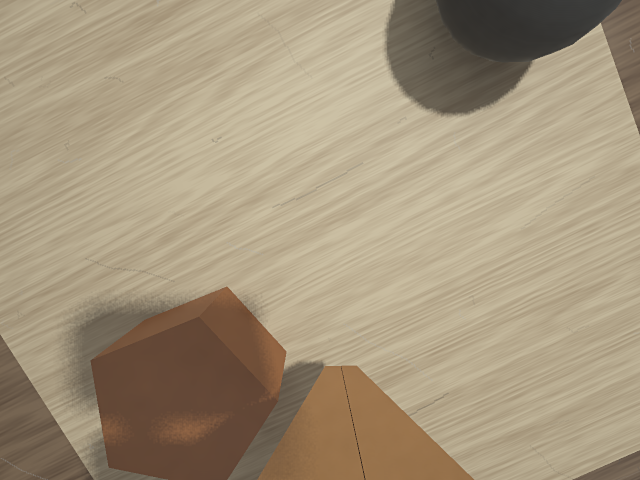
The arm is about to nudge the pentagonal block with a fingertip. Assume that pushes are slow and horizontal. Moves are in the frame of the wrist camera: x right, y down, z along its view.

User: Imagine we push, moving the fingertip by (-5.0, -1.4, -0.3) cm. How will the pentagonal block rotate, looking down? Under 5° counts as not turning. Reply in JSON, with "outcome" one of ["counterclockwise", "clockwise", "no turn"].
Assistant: {"outcome": "counterclockwise"}
